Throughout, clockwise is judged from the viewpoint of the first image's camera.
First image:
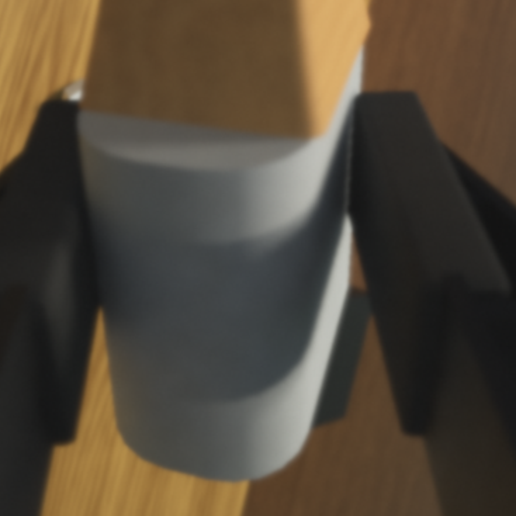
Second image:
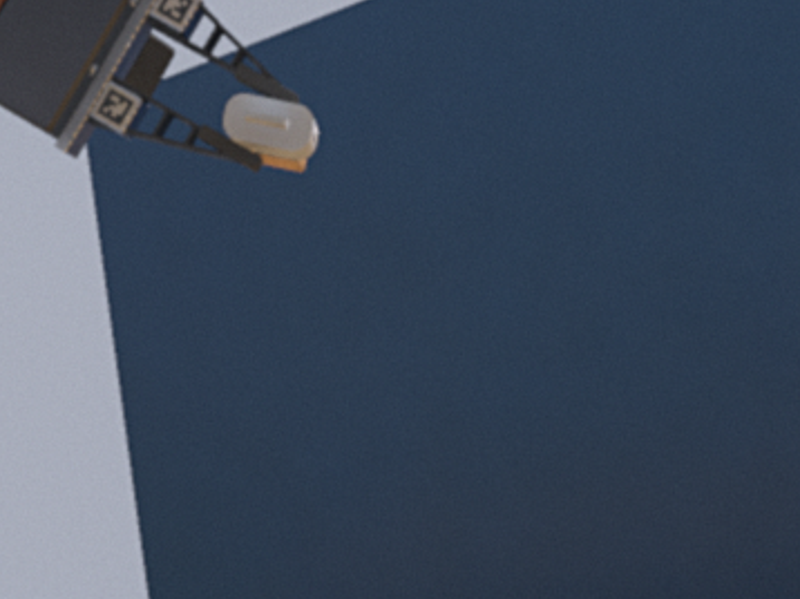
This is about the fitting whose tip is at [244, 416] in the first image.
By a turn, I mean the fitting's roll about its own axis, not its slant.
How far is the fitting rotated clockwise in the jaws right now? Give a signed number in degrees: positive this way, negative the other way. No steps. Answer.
18
